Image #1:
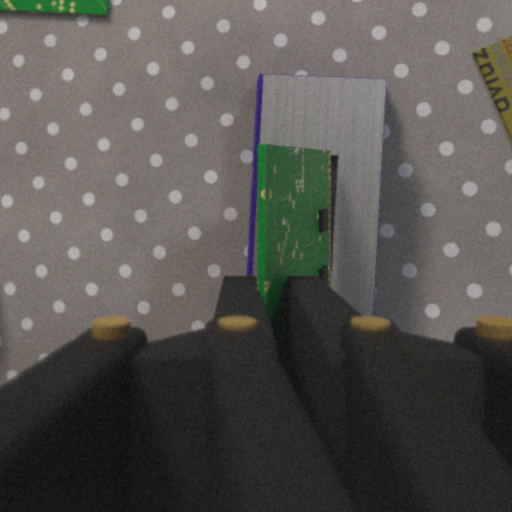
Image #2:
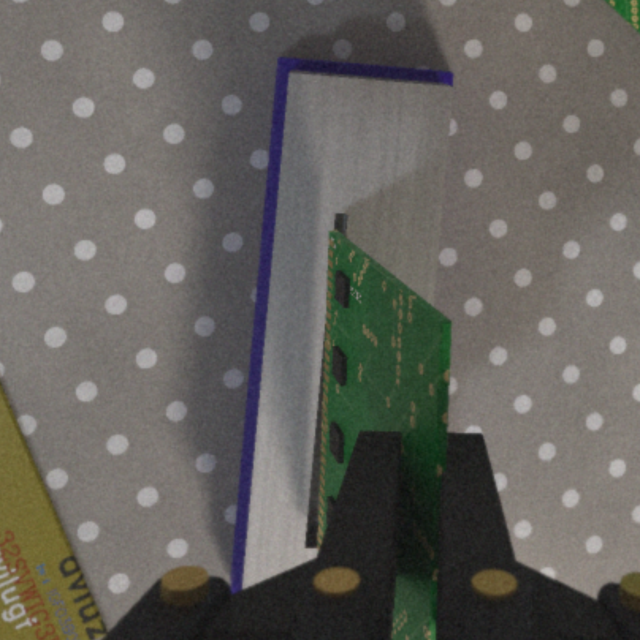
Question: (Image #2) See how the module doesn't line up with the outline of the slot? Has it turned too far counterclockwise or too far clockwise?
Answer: counterclockwise
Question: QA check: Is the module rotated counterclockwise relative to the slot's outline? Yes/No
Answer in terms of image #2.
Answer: Yes
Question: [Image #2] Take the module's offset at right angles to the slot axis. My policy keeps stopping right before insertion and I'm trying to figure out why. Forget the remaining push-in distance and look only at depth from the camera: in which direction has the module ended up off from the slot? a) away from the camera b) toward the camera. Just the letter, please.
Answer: a
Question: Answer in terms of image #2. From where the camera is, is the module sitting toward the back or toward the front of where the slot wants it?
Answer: back
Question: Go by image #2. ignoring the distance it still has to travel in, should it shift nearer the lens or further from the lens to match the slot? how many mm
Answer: nearer the lens, 1.5 mm
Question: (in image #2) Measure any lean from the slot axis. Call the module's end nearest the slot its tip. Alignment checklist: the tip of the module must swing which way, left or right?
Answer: right
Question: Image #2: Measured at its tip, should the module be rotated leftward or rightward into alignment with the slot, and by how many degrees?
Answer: Rightward, 13°
